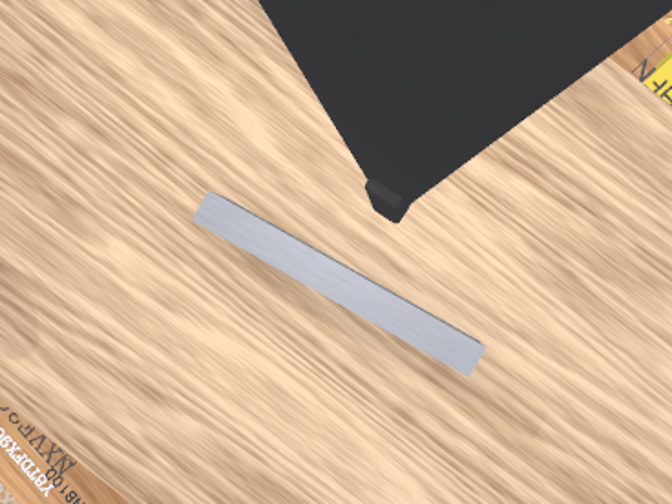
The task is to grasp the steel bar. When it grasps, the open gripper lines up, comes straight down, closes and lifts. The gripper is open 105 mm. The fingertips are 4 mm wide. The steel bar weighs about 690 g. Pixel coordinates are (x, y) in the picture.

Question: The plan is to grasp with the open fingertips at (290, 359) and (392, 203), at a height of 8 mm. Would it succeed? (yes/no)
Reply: yes
